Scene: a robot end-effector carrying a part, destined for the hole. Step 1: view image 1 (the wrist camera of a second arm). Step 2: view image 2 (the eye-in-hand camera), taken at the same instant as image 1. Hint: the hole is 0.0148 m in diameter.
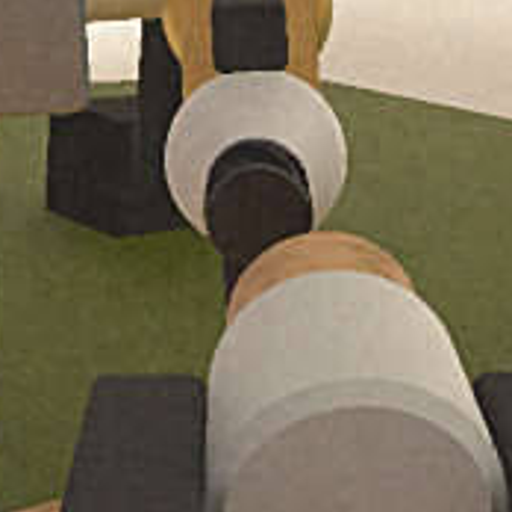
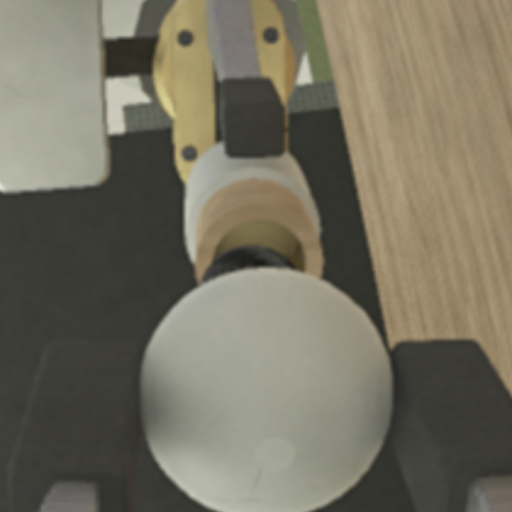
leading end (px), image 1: x=258, y=218
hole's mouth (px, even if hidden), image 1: x=323, y=324
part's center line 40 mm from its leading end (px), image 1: x=254, y=143
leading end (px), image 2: x=250, y=292
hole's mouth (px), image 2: x=259, y=264
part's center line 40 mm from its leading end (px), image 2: x=272, y=437
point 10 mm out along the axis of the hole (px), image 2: x=263, y=286
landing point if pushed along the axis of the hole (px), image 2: x=239, y=226
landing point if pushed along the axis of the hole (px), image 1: x=262, y=298
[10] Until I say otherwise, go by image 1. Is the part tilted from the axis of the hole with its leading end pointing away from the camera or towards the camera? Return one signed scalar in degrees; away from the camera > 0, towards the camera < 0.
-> 0.0
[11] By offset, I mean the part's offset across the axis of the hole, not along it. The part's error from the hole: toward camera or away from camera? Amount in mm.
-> Toward camera, 4 mm.
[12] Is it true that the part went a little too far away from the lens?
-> No
